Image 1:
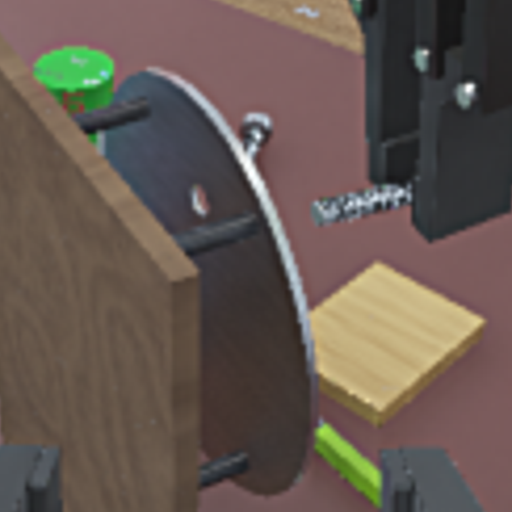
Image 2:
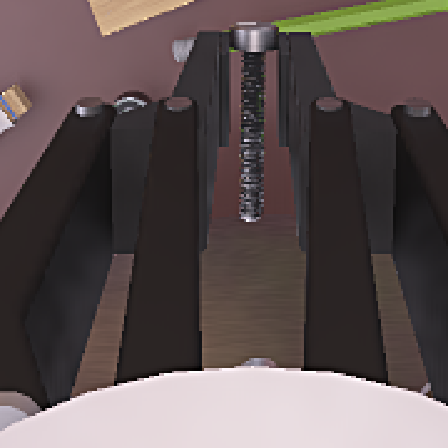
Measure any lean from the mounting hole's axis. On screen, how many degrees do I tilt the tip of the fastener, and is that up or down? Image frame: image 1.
5°, down
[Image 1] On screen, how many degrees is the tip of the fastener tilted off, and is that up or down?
5°, up
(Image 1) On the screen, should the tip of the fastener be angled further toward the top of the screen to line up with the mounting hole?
No
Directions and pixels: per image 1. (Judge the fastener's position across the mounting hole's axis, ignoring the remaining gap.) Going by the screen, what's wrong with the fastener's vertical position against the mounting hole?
It's low
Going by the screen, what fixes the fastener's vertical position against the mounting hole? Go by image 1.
Bring it higher
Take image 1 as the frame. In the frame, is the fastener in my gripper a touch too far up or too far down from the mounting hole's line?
down
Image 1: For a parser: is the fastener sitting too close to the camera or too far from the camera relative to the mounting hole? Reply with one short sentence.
It is too far from the camera.
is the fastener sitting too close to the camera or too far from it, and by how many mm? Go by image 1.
too far from the camera, 10.2 mm
